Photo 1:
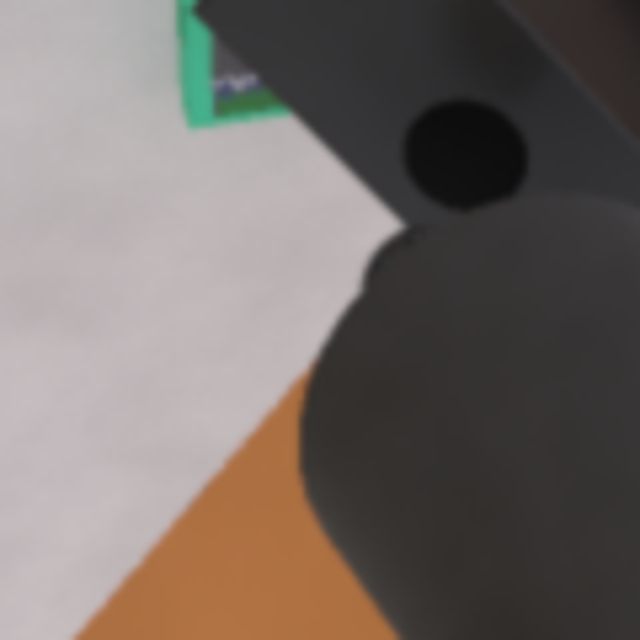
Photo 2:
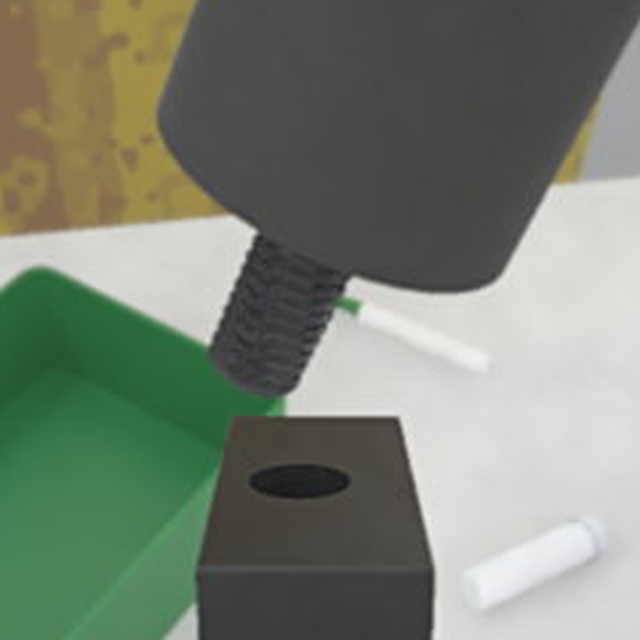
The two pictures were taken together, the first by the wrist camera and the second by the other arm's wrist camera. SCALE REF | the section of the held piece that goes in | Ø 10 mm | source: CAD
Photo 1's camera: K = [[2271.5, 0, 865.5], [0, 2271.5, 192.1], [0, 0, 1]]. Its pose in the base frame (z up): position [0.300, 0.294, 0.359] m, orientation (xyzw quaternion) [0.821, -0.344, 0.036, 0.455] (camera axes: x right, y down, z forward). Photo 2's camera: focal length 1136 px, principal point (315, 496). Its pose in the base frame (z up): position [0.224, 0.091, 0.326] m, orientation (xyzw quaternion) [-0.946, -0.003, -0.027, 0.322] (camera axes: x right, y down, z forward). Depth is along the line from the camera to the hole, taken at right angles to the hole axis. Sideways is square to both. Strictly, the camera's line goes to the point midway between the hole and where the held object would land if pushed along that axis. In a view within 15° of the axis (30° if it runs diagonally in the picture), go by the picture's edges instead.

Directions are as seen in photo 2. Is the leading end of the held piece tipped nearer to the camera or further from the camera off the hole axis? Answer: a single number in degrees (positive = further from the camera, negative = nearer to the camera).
20

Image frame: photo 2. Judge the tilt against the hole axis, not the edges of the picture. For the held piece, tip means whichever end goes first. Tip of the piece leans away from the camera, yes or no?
Yes

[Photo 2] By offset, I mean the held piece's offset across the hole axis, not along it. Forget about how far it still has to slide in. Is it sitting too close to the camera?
Yes

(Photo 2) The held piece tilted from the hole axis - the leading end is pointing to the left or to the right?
left

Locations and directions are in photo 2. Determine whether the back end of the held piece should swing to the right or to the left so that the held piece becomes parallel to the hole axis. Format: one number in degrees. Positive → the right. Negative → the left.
-22
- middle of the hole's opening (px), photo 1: (465, 156)
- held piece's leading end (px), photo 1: (417, 275)
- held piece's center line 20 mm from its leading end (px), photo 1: (513, 392)
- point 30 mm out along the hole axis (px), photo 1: (405, 339)
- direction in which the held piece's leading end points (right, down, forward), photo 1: [-0.50, -0.40, 0.77]
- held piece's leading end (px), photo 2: (253, 367)
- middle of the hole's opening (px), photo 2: (299, 480)
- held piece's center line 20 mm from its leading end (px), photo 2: (332, 192)
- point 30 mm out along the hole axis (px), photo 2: (298, 184)
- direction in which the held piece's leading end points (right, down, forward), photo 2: [-0.38, 0.70, 0.60]
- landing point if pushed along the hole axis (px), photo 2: (255, 487)
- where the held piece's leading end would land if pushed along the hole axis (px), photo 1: (442, 202)

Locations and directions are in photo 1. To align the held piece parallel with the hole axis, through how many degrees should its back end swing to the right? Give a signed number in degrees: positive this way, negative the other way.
-28

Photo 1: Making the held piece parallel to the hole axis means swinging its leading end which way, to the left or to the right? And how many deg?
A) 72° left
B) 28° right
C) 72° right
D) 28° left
B
